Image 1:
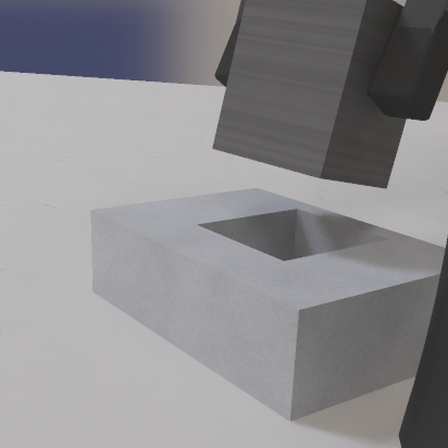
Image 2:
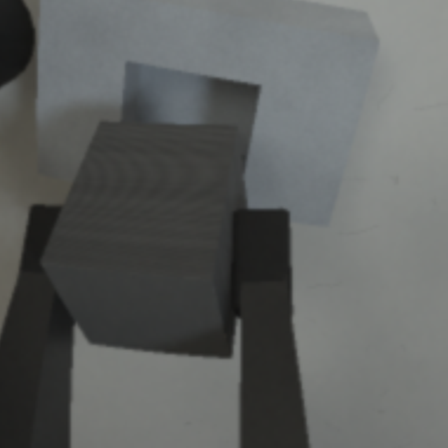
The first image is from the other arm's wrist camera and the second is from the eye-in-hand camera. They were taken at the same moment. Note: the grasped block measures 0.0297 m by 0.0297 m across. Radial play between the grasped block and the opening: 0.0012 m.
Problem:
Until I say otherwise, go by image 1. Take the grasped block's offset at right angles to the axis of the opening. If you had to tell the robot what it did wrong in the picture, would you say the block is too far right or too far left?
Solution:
I'd say it's too far right.
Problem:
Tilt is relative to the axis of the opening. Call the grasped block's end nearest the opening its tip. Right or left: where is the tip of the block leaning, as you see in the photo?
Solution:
left
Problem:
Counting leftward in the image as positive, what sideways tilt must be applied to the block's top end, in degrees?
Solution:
10°
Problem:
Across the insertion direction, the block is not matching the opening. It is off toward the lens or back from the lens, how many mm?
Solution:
Back from the lens, 2.0 mm.
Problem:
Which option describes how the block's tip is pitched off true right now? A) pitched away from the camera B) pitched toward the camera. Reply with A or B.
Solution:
B
